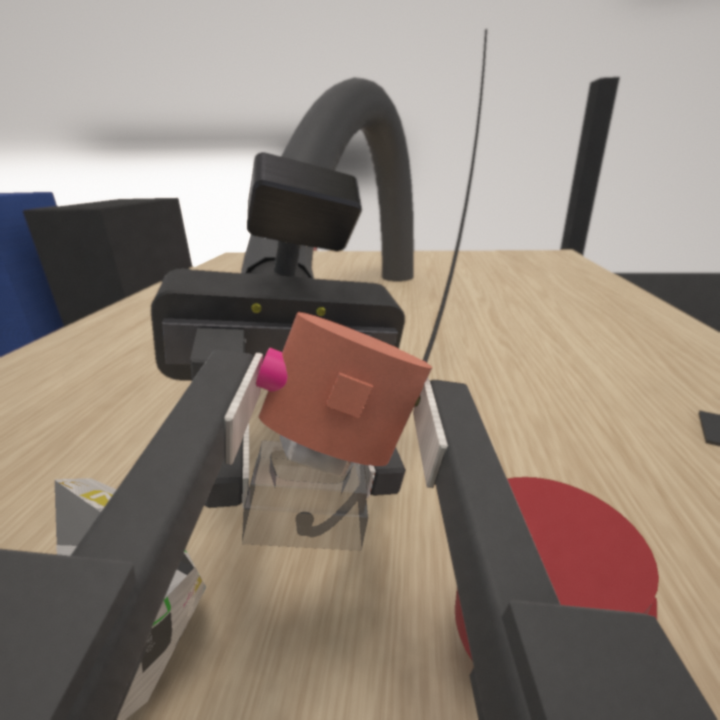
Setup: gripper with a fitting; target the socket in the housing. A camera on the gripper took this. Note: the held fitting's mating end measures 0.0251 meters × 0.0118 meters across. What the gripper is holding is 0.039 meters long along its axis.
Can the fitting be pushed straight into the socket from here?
No. Swing the fitting's tail end 14 deg left and 11 deg to the near side, pivoting on its tip. Twist it 3 deg counterclockwise, as seen from its tail end. Move the fitting 1.1 mm left and 9.5 mm to the far side. Then guide it straight in.
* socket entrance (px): [311, 464]
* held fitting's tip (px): [316, 459]
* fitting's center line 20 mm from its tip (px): [340, 401]
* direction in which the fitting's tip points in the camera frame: [-0.38, 0.90, 0.20]
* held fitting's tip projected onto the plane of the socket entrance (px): [312, 484]
